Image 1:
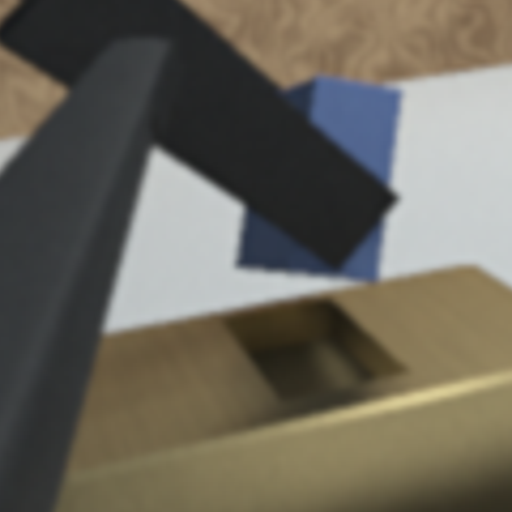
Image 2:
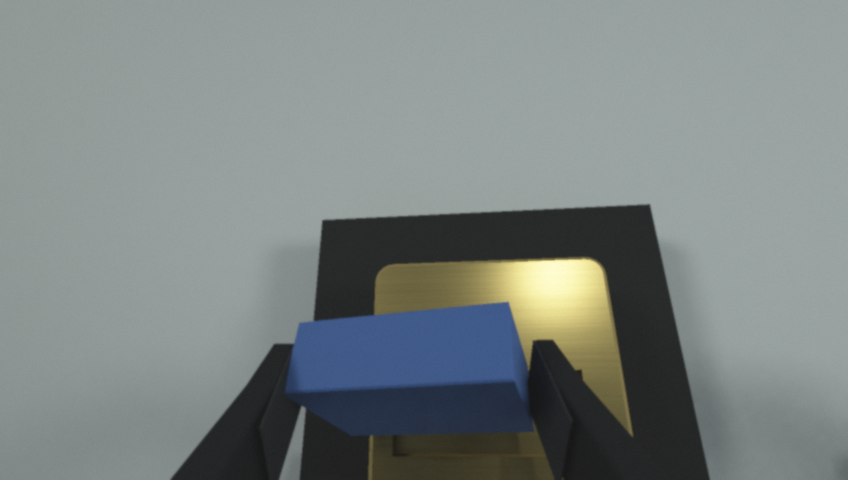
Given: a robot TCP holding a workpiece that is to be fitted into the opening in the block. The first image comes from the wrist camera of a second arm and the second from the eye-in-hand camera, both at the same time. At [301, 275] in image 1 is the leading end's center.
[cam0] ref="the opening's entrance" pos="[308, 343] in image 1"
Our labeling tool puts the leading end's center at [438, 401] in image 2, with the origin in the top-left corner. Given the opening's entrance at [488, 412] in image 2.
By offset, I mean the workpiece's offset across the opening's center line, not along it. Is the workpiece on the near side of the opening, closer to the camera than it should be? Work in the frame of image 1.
No

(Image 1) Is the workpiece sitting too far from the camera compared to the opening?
Yes

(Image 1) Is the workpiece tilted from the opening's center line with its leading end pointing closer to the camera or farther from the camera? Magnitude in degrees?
15° closer

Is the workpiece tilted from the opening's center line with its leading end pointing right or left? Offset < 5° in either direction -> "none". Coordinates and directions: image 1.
Left

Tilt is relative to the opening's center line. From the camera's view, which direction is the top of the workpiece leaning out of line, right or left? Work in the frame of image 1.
Right

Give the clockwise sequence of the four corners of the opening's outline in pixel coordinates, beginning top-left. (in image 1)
[219, 318], [330, 296], [411, 372], [280, 401]

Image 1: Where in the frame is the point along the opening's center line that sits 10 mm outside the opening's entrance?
[303, 299]

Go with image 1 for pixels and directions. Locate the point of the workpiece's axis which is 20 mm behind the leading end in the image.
[313, 189]

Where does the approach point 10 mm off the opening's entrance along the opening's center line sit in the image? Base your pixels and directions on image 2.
[489, 412]

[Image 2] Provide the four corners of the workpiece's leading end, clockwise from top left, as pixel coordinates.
[361, 378], [526, 368], [532, 430], [353, 434]

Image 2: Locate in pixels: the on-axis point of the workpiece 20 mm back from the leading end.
[420, 380]

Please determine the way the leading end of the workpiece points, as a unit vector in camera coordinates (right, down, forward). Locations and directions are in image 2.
[0.29, 0.59, 0.75]

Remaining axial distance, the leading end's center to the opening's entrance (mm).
11 mm

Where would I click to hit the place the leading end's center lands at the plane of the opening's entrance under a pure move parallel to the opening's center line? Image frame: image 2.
[441, 402]

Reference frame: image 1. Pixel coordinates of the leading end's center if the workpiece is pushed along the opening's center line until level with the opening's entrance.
[306, 322]

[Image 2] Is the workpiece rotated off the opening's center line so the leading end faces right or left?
Right

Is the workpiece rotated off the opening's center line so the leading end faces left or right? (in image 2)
Right

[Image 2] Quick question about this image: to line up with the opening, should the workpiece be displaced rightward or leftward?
It should be displaced rightward.

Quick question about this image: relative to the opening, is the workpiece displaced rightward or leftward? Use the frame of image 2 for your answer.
It's displaced leftward.
